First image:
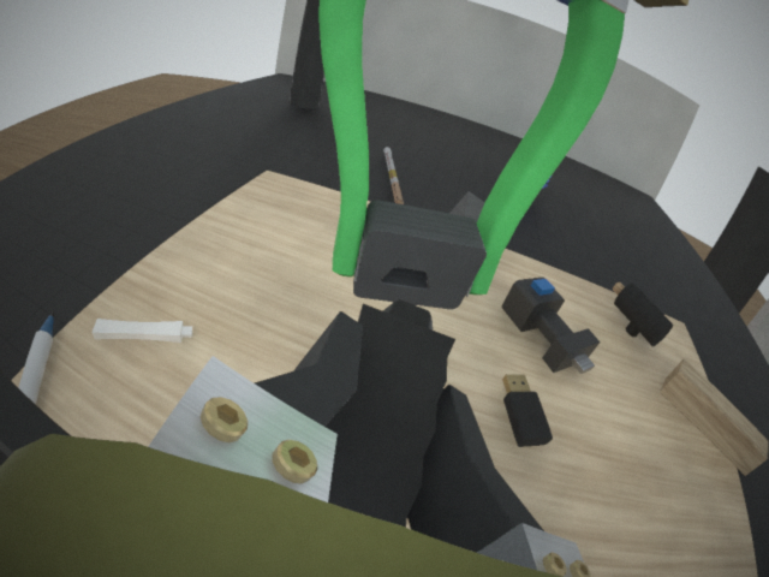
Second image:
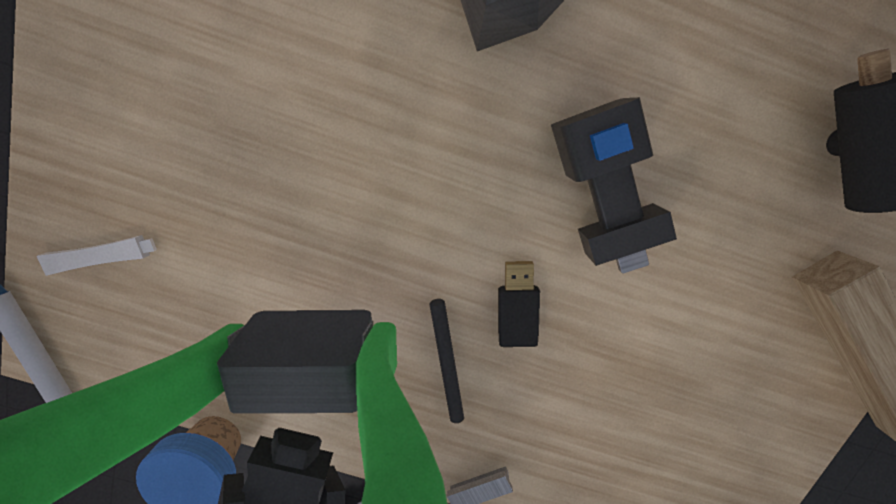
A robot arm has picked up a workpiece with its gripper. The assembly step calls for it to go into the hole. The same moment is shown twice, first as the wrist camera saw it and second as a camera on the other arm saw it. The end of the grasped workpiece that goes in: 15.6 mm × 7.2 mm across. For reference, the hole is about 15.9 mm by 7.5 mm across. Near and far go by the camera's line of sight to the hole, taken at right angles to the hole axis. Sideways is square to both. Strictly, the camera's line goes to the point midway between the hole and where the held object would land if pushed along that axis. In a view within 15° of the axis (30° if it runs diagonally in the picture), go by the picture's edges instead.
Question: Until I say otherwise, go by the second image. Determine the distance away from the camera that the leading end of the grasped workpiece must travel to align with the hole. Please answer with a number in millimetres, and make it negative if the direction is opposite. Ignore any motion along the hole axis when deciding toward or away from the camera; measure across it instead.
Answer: 5.1
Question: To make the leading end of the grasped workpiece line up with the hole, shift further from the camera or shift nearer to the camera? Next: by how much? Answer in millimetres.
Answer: 5.1 mm further
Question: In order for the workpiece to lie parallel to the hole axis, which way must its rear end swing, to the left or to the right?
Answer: right
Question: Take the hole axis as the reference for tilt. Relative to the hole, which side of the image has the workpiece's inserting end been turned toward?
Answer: Right
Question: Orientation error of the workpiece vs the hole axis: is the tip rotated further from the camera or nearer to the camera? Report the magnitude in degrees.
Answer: 8.2 degrees nearer
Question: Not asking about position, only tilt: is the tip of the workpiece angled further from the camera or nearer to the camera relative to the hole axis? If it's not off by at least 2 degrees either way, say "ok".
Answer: nearer
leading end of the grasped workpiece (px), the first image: (411, 312)
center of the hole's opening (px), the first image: (407, 278)
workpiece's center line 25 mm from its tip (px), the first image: (385, 387)
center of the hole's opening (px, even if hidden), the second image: (301, 374)
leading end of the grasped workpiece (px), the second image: (296, 439)
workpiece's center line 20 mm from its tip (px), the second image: (286, 481)
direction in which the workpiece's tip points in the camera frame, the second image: [0.30, -0.87, -0.39]
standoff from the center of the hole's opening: 20.3 mm
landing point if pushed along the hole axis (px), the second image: (286, 388)
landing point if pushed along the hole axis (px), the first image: (405, 262)
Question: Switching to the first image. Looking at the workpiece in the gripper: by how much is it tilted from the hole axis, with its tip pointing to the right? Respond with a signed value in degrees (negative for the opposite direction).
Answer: 17.4
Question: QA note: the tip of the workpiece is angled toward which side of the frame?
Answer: Right
